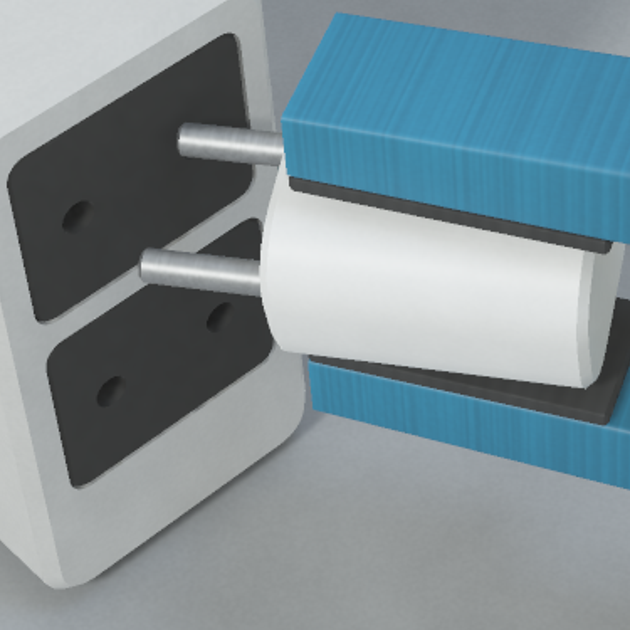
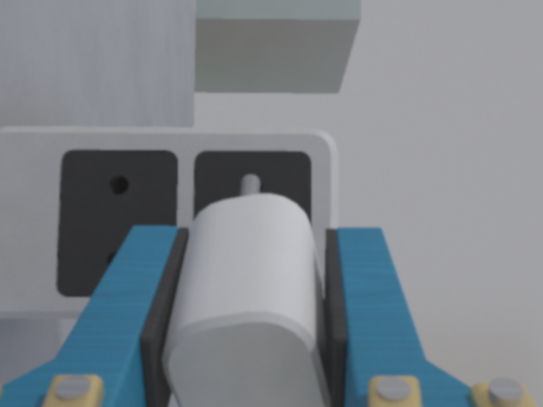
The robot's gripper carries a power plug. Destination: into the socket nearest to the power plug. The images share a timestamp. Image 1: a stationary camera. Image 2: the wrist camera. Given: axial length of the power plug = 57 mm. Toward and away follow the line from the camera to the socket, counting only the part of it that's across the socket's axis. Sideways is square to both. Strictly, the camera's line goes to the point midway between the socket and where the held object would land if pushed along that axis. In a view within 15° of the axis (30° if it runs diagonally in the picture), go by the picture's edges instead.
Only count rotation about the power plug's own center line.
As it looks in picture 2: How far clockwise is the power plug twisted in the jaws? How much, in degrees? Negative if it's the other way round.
-11.8
